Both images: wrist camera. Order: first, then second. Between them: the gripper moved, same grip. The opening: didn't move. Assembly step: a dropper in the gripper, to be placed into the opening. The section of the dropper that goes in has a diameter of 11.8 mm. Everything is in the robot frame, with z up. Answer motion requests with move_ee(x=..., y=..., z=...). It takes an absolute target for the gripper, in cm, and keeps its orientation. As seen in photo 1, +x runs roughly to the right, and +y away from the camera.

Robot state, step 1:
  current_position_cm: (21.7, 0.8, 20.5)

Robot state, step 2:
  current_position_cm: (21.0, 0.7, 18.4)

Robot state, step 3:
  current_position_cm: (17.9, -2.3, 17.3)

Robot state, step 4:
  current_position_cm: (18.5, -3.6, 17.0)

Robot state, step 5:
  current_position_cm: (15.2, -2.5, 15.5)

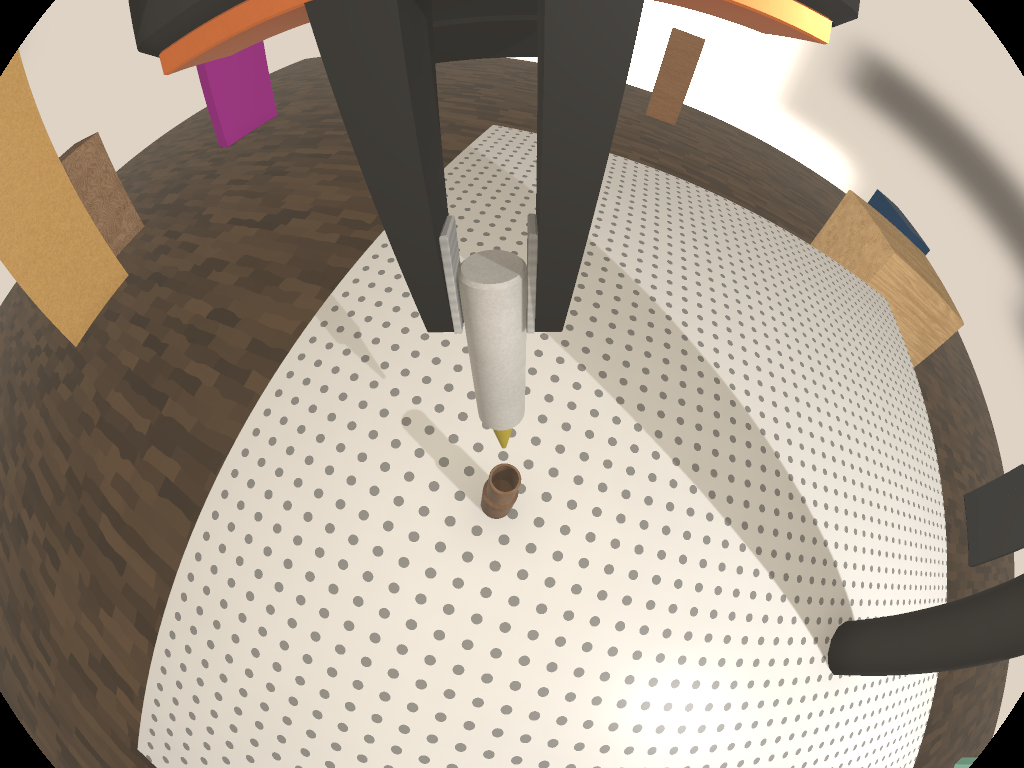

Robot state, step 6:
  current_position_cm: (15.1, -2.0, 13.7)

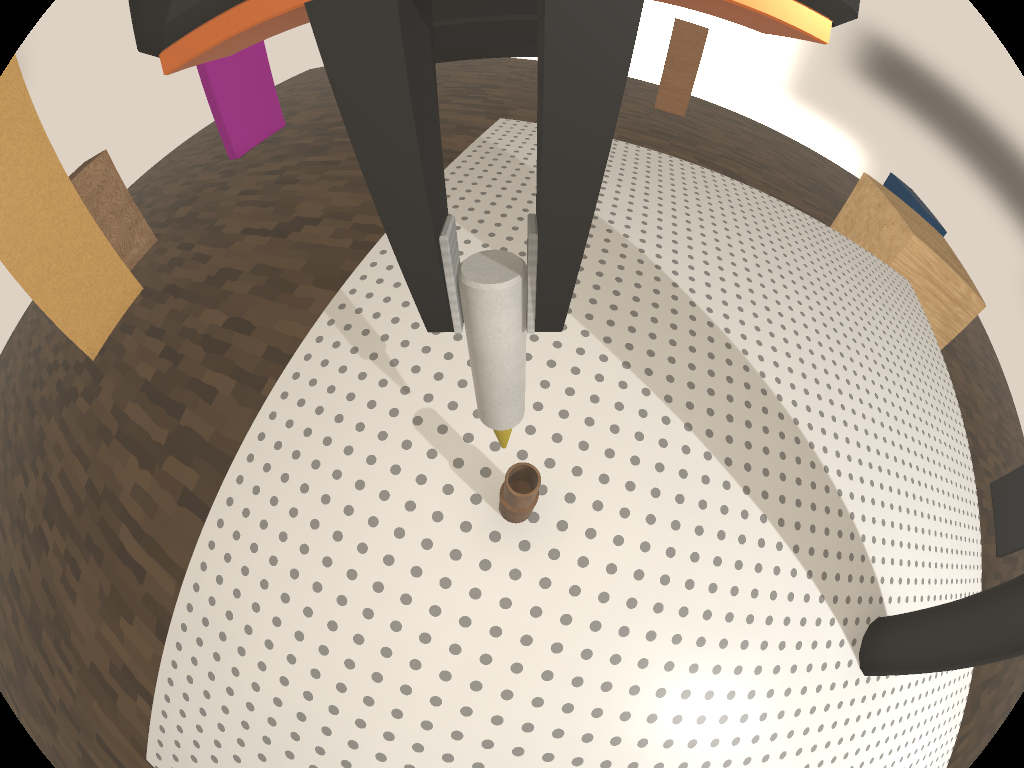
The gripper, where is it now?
(15.1, -2.0, 13.7)
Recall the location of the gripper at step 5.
(15.2, -2.5, 15.5)
